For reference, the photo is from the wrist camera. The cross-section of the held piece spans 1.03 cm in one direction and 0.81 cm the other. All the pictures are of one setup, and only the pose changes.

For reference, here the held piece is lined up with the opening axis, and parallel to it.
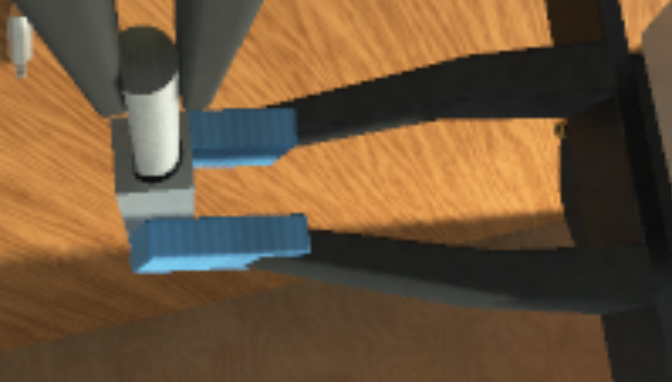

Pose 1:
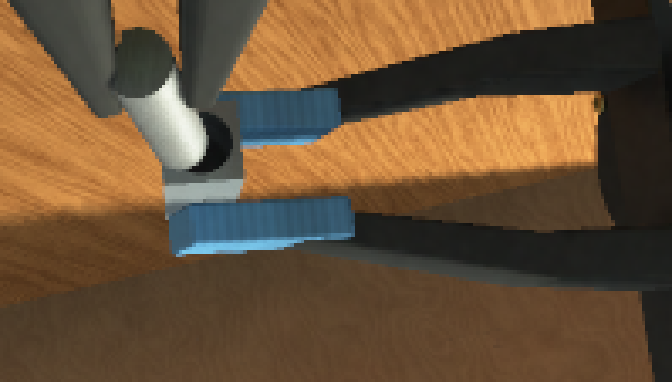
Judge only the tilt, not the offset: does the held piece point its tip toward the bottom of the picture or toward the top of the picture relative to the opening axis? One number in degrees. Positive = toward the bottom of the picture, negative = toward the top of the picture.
+2
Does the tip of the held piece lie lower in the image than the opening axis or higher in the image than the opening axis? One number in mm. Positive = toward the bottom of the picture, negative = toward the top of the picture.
0.0
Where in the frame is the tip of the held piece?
(179, 142)
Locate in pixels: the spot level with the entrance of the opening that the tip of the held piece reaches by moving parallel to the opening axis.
(179, 143)
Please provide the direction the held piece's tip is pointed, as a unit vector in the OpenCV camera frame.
[0.23, 0.21, 0.95]
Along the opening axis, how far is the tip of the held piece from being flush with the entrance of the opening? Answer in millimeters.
Can't tell exactly when looking along the axis: probably 0 to 8 mm. A look from the side would help.
